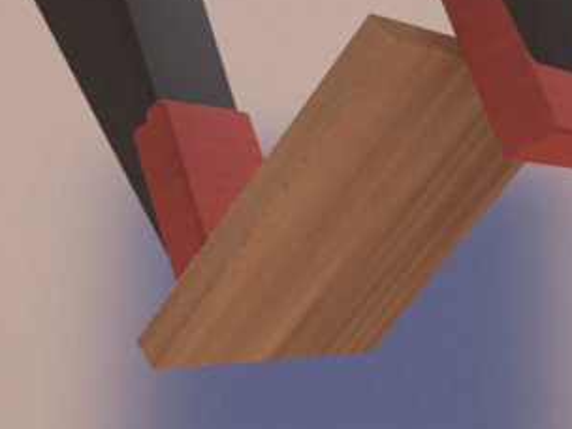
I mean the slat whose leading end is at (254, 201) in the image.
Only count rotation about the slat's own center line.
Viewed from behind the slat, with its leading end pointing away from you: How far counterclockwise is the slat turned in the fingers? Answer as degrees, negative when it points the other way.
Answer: -21

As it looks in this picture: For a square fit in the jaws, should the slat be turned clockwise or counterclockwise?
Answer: Clockwise

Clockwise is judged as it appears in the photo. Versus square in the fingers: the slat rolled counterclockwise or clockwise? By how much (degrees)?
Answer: Counterclockwise, 21 degrees

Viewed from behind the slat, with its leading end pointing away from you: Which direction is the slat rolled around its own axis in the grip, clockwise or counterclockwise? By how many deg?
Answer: Clockwise, 21 degrees
